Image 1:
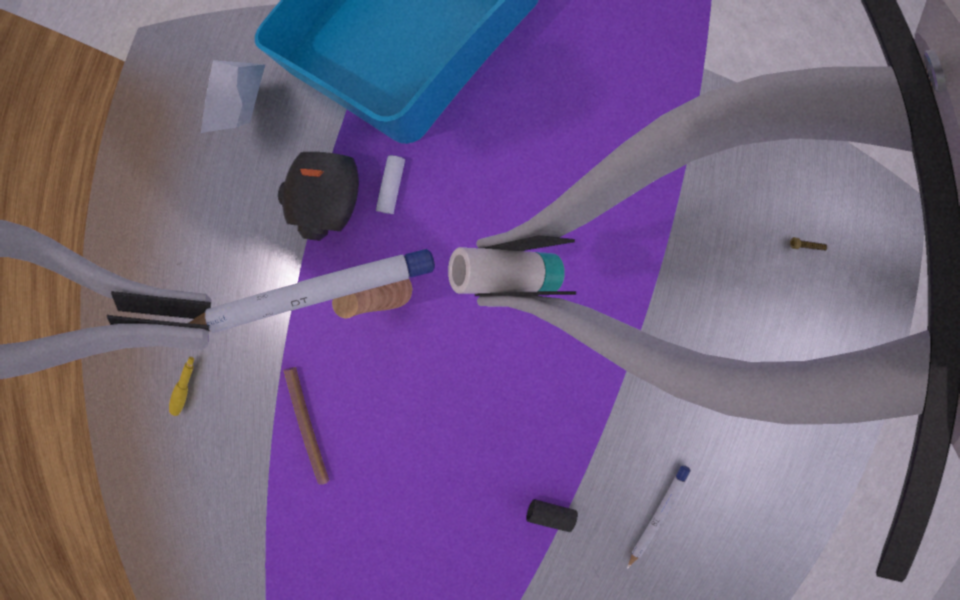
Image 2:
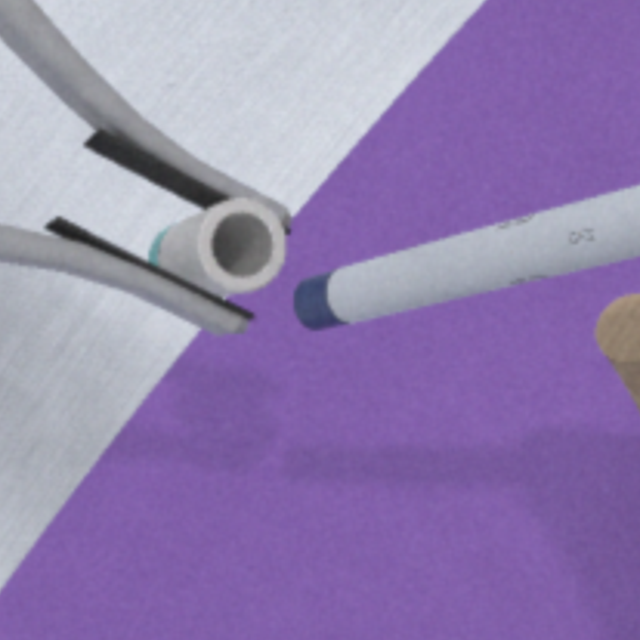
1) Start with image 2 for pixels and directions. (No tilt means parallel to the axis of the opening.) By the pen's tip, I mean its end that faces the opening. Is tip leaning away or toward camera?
toward
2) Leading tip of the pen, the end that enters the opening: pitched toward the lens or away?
Toward the lens
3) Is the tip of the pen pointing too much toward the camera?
Yes
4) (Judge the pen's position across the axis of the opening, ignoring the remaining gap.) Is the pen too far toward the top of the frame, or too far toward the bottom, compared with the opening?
Too far toward the bottom
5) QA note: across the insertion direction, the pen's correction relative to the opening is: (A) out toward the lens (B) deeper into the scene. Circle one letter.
A
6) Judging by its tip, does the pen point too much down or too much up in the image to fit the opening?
down
